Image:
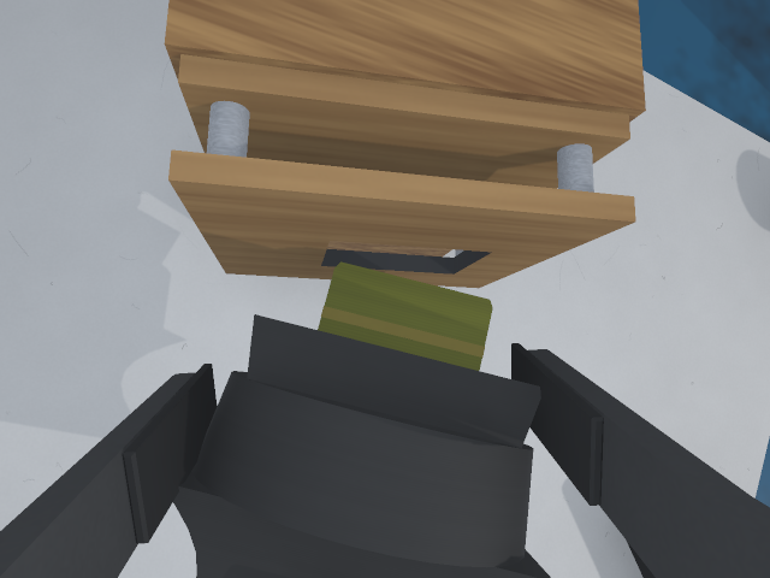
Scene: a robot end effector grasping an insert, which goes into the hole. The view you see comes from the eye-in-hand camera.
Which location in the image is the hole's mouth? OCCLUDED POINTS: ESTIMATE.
[400, 259]
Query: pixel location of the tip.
[410, 289]
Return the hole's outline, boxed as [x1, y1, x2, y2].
[321, 240, 492, 274]
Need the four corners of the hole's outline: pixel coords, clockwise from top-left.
[329, 240], [492, 252], [453, 274], [321, 266]
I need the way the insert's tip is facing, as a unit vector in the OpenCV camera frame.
[0.24, -0.95, 0.17]
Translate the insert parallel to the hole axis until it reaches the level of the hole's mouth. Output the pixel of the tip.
[410, 258]
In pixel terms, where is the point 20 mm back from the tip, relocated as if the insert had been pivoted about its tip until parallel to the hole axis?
[408, 398]
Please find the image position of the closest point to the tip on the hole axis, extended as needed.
[399, 290]
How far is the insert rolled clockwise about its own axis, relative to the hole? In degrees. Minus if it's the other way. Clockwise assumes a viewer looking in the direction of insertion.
-9
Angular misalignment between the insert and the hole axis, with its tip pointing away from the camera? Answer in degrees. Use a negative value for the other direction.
+1
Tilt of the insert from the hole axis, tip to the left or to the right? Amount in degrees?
13° right
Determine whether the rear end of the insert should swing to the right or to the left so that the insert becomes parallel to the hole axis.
right
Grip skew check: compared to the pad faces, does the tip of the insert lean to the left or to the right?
right
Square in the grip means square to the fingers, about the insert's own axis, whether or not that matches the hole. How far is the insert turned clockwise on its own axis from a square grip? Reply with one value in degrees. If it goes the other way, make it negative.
0
